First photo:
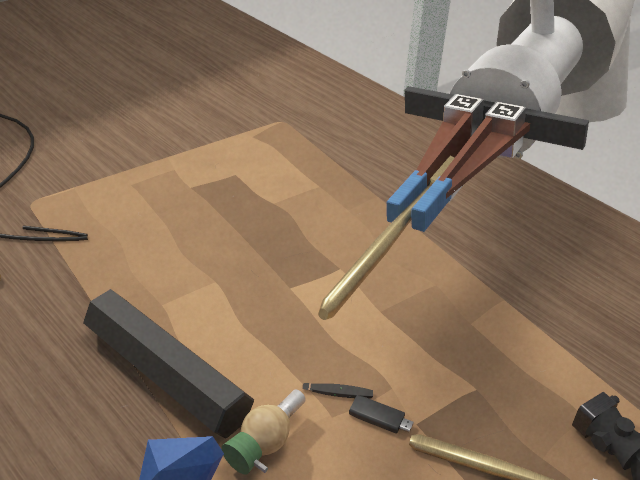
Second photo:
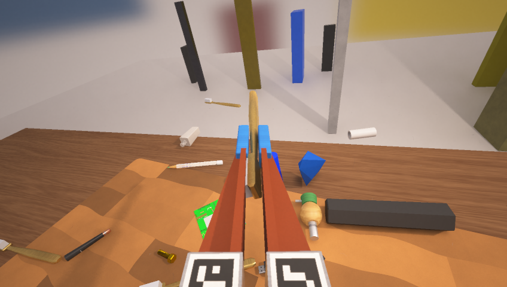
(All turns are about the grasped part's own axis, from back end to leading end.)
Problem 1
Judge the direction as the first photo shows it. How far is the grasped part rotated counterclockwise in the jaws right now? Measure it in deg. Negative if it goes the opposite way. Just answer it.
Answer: -18

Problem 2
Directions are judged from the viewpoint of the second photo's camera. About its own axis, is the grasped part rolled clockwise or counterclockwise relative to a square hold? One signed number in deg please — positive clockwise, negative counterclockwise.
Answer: -18

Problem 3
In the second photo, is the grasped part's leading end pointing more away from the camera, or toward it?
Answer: Away
